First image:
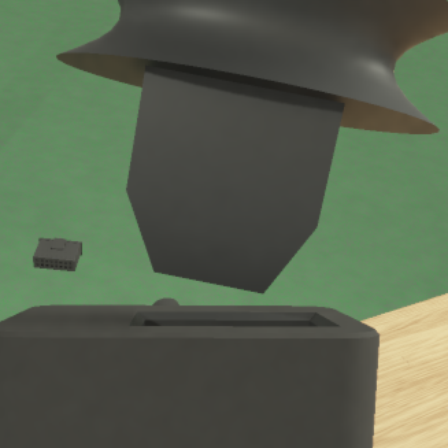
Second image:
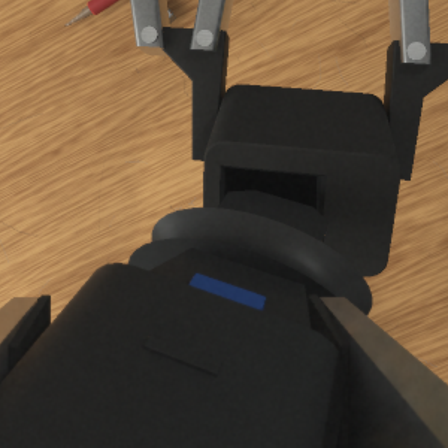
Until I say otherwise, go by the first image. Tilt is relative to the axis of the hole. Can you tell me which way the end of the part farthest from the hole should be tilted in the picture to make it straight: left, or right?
Left

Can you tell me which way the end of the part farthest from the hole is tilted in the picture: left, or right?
Right

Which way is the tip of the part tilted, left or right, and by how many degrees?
Left, 10 degrees

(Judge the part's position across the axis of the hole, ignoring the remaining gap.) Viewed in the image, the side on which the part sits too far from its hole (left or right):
Left

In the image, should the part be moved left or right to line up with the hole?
Right

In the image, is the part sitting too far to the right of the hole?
No
